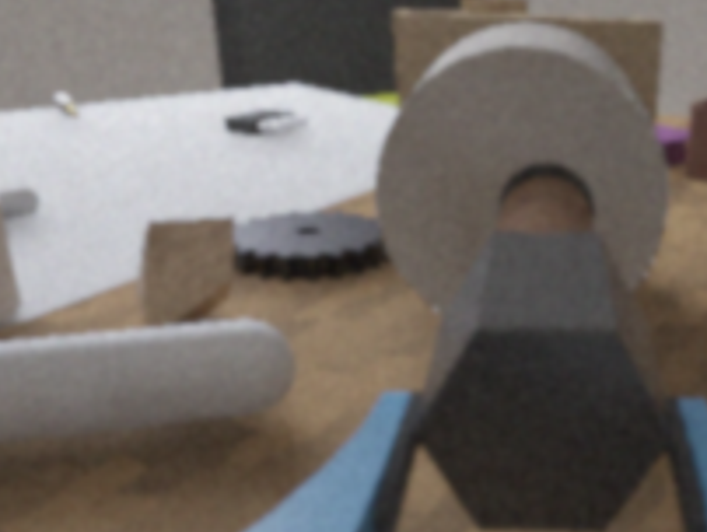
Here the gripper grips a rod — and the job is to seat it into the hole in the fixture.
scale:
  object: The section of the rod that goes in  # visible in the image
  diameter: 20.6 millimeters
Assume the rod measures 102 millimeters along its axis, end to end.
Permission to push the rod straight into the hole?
Yes. It's lined up and straight, so slide it straight in.
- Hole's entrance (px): [545, 211]
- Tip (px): [545, 224]
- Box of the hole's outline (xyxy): [497, 162, 594, 258]
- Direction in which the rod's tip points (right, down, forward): [-0.01, -0.45, 0.89]
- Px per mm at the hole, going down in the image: 4.3
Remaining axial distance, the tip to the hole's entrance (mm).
Can't tell exactly from nearly end-on: about 0 to 17 mm. A side view would settle it.
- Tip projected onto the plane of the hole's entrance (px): [546, 211]
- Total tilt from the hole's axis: 0°
